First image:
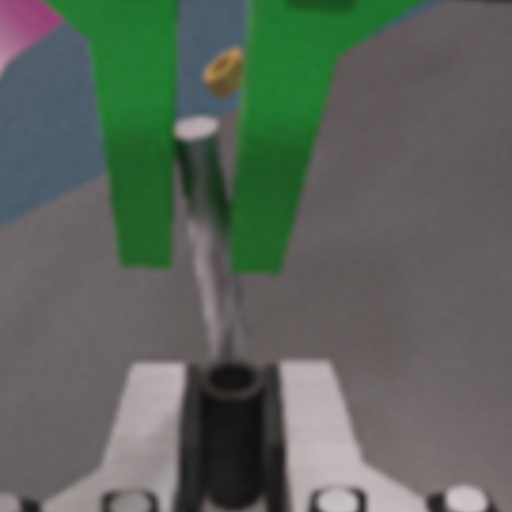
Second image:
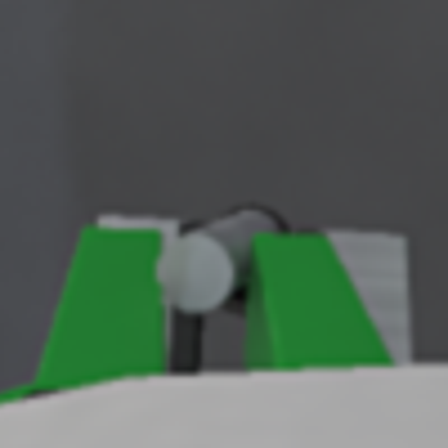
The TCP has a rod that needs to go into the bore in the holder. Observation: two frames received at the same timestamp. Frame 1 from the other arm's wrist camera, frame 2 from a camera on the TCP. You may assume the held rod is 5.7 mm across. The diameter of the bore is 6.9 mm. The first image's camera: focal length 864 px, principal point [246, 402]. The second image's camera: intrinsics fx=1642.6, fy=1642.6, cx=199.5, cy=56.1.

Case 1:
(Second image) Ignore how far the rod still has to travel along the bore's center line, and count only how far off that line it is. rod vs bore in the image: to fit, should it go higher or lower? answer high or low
low
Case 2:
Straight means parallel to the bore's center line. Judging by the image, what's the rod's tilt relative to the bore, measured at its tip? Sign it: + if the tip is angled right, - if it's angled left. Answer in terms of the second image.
7°
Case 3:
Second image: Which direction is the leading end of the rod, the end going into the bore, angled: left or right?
right
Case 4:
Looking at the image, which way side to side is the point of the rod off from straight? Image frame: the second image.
Right
